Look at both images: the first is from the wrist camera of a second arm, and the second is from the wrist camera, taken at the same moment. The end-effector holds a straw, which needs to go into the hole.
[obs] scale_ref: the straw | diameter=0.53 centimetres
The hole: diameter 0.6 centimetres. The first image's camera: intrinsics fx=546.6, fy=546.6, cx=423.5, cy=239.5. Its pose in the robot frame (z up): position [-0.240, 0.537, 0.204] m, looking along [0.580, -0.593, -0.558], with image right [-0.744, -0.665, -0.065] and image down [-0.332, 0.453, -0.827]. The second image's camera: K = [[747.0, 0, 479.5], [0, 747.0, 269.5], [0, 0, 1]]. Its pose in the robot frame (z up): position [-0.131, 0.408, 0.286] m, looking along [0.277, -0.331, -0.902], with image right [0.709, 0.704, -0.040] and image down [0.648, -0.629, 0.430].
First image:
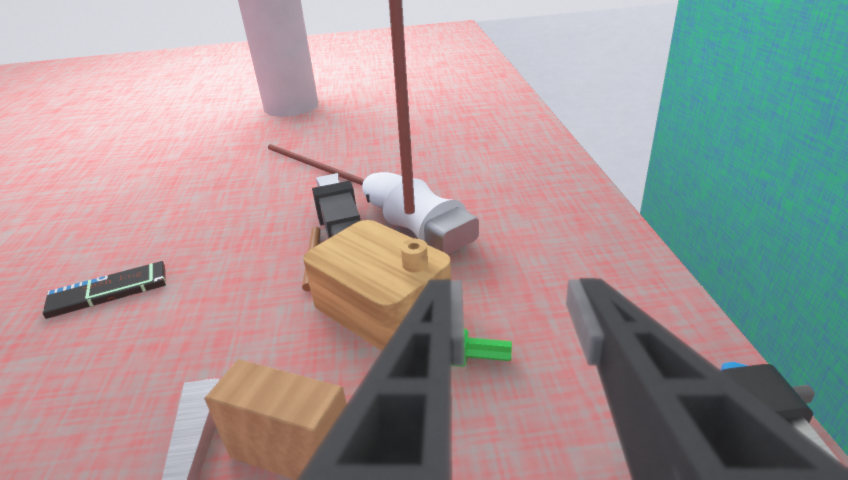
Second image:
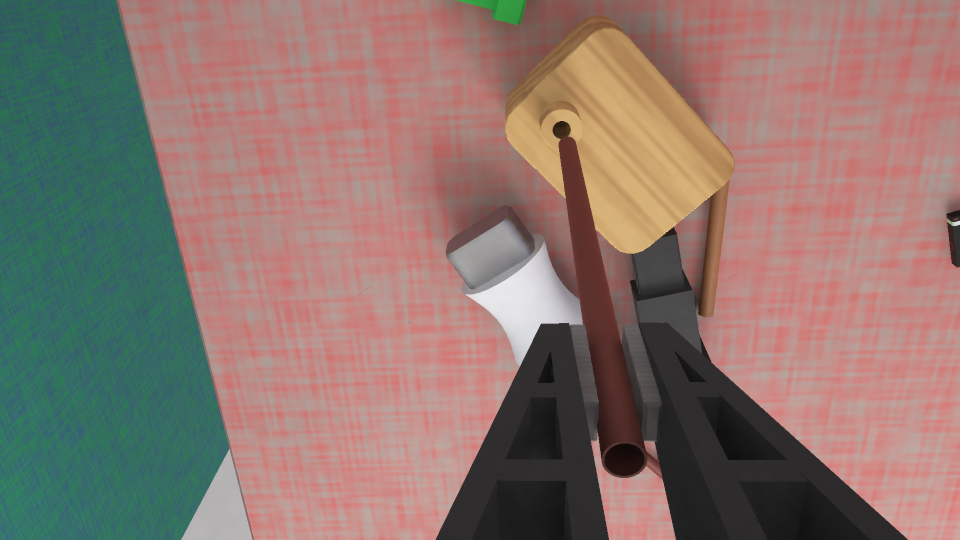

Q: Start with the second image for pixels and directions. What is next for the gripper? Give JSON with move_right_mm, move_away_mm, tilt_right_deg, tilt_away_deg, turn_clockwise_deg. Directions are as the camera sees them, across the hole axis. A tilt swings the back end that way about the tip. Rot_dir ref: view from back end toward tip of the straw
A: {"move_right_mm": -0.6, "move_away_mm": 0.9, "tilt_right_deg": 1, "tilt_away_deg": 2, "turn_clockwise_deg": 0}
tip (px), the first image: x=409, y=211
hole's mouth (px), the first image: x=413, y=246
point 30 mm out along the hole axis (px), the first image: x=409, y=195
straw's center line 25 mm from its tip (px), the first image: x=406, y=166
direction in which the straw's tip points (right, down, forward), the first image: [0.04, 0.81, 0.58]
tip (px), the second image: x=567, y=145
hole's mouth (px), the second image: x=561, y=130
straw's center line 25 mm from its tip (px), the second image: x=571, y=168
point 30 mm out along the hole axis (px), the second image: x=567, y=156
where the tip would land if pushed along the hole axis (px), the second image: x=563, y=126
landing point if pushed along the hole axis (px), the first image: x=413, y=247

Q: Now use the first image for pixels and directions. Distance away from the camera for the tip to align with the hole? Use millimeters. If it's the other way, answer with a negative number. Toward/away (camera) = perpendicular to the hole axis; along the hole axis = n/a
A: +1.1

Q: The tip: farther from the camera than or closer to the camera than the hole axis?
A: closer
